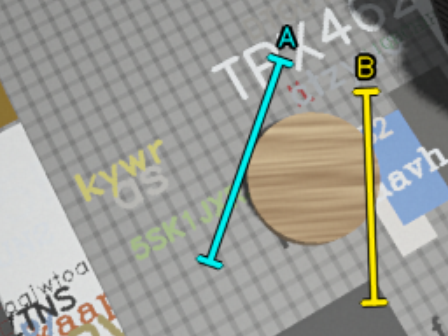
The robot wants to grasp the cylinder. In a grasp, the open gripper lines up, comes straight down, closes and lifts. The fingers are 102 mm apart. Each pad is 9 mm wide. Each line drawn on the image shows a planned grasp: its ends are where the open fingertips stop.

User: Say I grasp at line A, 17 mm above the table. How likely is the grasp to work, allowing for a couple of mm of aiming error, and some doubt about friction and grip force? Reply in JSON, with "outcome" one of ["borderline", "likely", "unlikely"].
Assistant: {"outcome": "unlikely"}
